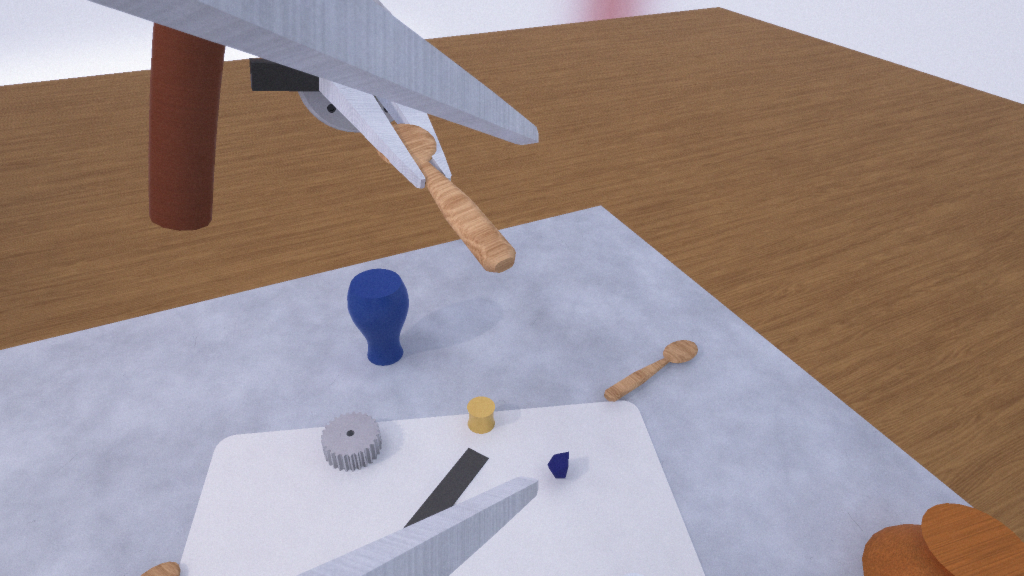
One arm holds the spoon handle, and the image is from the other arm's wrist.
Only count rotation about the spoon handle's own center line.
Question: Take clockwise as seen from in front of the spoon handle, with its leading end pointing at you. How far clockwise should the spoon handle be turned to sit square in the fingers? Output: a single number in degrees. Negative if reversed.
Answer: 20
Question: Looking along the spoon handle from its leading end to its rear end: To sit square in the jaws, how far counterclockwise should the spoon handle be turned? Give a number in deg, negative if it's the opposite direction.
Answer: -20
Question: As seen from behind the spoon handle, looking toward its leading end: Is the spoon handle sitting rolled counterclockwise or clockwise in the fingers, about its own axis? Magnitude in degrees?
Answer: clockwise, 20°
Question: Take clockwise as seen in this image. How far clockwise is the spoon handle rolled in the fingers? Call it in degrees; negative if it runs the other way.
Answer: -20
